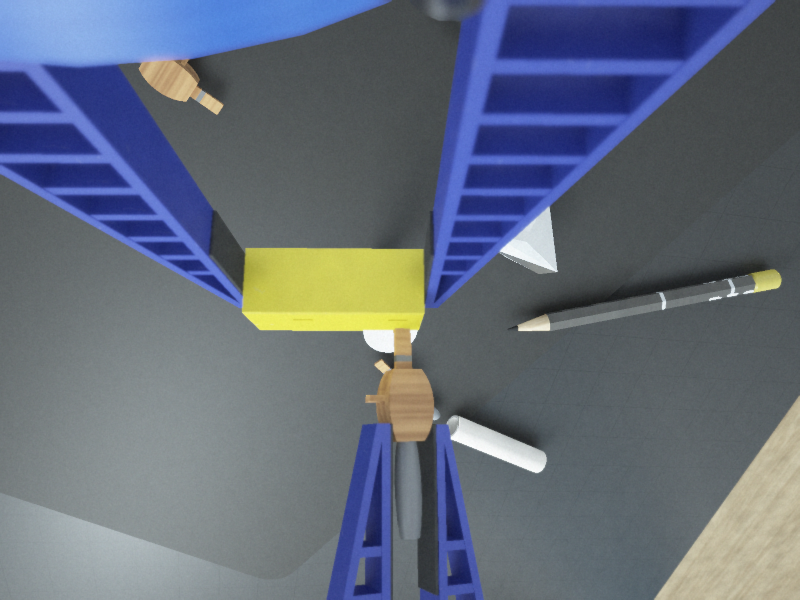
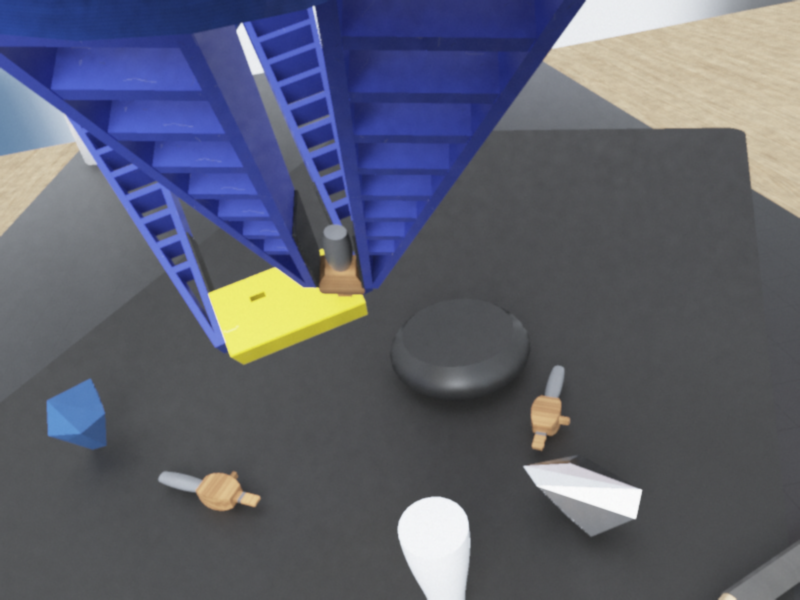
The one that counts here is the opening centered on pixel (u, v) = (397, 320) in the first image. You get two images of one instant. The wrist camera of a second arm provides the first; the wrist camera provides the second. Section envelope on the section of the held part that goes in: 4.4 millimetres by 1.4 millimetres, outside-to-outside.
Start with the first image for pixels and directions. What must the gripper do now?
Swing the held part's rear end 2 deg left, pivoting on its tip. Twist it 23 deg counterclockwise, as seen from its rear end. Move the held part 1.0 mm left and 9.7 mm towards the camera. Then slide it straight in.

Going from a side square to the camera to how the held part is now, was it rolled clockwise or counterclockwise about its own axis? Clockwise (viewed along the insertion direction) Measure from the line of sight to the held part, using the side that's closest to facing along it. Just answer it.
Clockwise

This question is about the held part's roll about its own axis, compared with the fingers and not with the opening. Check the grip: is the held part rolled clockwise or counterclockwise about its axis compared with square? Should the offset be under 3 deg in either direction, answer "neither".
neither
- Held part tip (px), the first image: (401, 328)
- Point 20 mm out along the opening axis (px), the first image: (397, 403)
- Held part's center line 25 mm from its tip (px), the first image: (405, 426)
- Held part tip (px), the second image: (345, 295)
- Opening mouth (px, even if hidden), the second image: (329, 268)
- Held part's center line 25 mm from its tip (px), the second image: (341, 269)
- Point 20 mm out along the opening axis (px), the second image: (322, 246)
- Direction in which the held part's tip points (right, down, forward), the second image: [-0.04, 0.25, 0.97]
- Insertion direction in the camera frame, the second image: [-0.01, 0.24, 0.97]
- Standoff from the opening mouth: 0.2 mm
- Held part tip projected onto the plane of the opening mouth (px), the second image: (345, 295)
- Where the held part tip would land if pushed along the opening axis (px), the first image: (401, 327)
